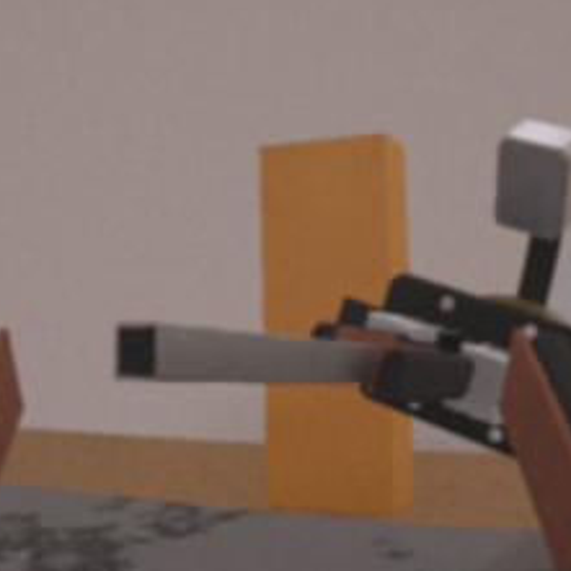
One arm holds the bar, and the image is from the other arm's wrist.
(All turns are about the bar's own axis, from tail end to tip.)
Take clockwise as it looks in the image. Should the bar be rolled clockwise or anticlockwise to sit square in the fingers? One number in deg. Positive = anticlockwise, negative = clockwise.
-19

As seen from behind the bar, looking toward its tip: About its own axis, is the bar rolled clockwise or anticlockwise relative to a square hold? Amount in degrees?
19° clockwise

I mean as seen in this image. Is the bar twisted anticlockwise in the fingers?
yes

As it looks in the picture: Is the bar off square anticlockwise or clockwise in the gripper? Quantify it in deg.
19° anticlockwise
